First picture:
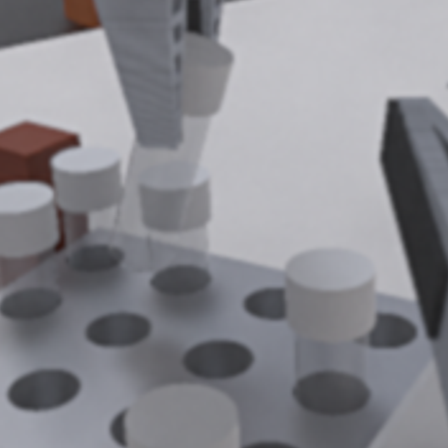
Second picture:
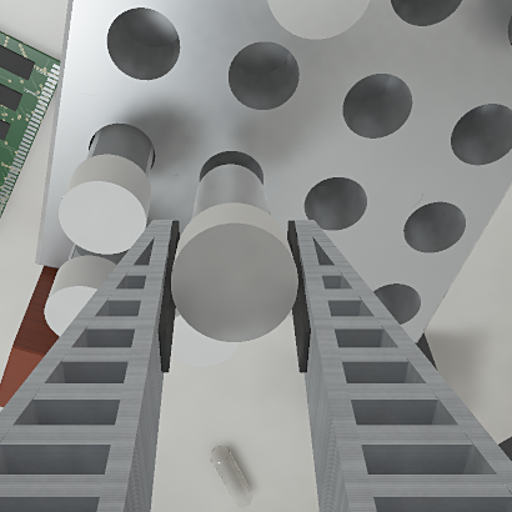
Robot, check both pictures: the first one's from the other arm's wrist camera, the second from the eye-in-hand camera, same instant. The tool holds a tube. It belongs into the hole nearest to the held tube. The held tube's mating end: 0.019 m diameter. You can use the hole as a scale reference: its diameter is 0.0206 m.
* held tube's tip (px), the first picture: x=140, y=255
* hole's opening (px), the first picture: x=118, y=329
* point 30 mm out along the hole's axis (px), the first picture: x=110, y=240
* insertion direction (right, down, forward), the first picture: [0.06, 0.94, 0.34]
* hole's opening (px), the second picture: x=231, y=179
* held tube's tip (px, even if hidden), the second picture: x=230, y=197
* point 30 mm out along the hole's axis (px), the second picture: x=231, y=232
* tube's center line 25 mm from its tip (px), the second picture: x=231, y=221
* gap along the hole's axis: 25.6 mm
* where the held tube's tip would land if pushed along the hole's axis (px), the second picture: x=230, y=154
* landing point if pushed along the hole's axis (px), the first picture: x=146, y=332

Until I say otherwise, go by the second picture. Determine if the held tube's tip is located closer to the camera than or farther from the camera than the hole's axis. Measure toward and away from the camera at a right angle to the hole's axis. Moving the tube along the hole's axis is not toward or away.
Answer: closer

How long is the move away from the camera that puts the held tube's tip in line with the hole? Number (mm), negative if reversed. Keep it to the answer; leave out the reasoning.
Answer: 8.9

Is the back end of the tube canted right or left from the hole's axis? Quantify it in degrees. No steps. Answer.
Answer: 1 deg right

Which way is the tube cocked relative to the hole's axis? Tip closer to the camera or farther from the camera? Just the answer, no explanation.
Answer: farther

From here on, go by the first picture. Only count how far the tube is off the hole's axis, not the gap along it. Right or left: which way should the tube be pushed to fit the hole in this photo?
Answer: It should be pushed to the left.

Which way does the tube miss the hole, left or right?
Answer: right

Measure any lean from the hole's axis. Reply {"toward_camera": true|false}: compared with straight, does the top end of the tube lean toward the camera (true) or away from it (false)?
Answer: {"toward_camera": true}
